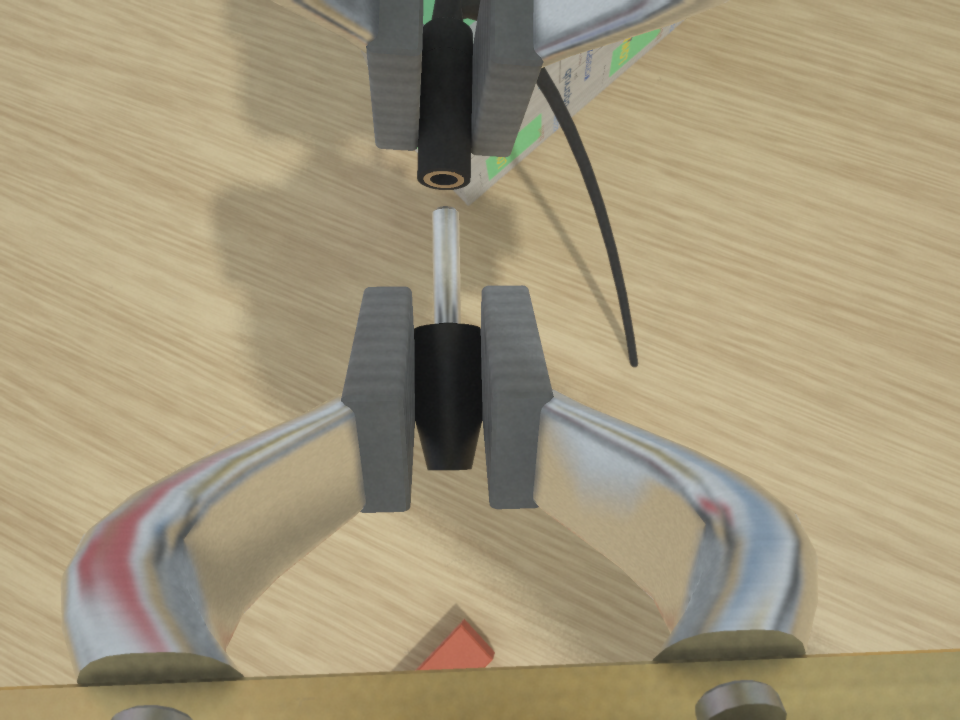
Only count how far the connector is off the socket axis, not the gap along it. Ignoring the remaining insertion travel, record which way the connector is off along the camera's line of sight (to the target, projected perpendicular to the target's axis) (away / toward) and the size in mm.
Toward, 2.1 mm

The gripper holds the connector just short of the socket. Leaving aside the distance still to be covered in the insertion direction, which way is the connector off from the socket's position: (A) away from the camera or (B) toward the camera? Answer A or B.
B

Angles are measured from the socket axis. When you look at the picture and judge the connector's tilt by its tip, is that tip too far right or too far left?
The tip is too far left.

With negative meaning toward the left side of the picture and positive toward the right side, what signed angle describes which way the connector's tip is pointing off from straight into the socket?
-2°

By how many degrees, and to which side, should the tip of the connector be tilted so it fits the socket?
2° to the right
